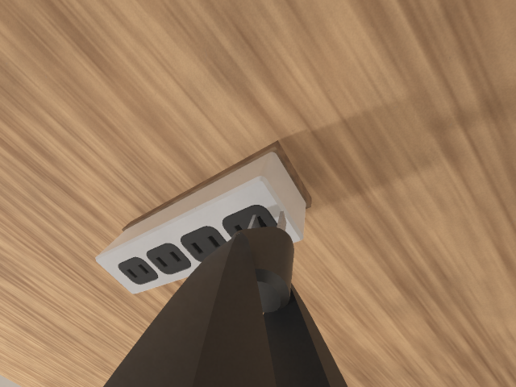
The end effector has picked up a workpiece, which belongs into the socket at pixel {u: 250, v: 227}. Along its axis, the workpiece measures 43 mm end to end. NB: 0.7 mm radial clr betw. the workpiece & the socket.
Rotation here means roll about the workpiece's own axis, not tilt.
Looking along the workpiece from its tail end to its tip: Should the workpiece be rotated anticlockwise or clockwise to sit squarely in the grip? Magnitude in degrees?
24 deg anticlockwise
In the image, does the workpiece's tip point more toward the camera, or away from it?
away
